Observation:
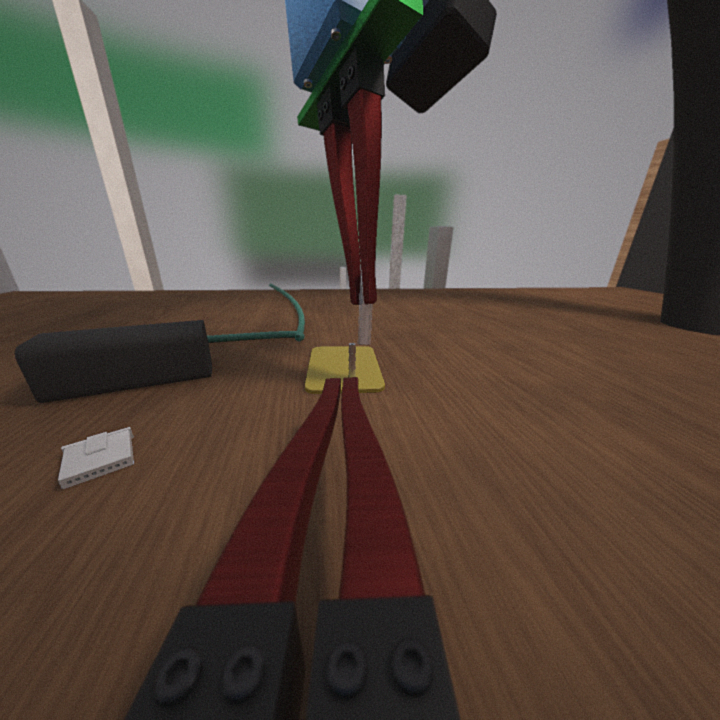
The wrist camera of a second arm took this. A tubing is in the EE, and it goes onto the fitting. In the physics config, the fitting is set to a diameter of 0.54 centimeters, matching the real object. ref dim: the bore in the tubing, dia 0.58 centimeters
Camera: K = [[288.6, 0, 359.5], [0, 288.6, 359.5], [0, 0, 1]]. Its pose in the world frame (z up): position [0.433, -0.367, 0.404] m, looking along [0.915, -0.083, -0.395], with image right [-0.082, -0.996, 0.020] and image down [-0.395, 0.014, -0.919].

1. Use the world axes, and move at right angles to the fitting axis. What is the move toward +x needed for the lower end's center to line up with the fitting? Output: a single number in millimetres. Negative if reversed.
6.6
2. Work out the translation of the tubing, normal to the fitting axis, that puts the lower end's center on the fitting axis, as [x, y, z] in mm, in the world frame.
[6.6, 7.2, 0.0]
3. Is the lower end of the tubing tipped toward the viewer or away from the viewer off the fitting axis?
toward
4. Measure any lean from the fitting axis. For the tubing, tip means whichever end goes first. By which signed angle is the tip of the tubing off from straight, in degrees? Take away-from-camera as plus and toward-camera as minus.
-17°
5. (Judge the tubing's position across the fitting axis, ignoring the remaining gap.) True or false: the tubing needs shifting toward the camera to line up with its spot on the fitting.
False
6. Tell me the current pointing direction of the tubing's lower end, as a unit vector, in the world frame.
[-0.29, 0.05, -0.96]
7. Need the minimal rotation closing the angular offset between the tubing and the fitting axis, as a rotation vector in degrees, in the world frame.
[-3, -17, 0]
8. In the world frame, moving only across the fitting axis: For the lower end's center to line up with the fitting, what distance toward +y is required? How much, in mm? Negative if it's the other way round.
7.2
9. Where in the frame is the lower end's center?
x=364, y=344
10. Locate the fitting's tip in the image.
x=352, y=344
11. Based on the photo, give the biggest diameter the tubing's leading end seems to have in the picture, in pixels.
13
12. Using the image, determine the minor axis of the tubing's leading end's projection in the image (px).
1
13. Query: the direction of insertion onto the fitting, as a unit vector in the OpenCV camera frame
[-0.02, 0.92, 0.39]
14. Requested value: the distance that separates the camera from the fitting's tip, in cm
19.3 cm
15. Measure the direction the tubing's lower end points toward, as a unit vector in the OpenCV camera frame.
[-0.04, 0.99, 0.11]
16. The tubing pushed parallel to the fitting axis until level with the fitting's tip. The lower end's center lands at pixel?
x=363, y=347
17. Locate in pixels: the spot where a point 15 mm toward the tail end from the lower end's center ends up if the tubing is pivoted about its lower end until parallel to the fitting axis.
x=364, y=322
